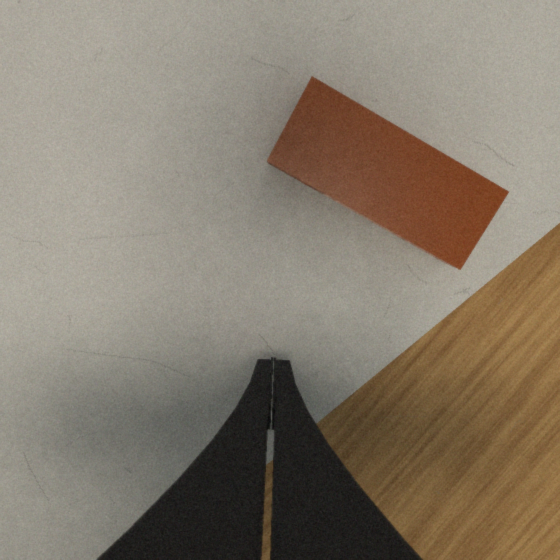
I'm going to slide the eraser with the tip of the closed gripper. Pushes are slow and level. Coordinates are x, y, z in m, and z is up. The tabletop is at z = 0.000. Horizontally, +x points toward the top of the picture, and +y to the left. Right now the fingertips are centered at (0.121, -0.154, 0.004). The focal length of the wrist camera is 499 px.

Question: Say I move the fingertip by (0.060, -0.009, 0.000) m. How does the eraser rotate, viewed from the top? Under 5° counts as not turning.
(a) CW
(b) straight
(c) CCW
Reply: a

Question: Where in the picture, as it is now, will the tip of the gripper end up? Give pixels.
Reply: (309, 124)

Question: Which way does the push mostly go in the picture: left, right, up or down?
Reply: up

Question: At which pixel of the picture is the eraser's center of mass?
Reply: (383, 176)
